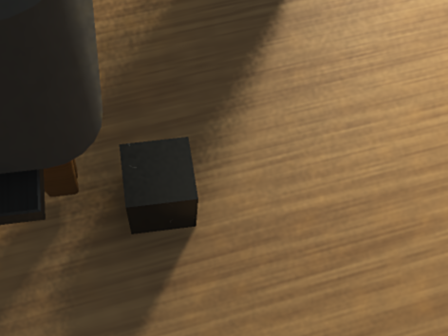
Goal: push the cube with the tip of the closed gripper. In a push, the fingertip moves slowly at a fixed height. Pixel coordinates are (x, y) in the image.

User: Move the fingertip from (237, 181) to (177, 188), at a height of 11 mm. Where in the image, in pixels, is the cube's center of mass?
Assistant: (159, 186)

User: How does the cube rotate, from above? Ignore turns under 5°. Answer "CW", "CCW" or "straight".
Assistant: straight
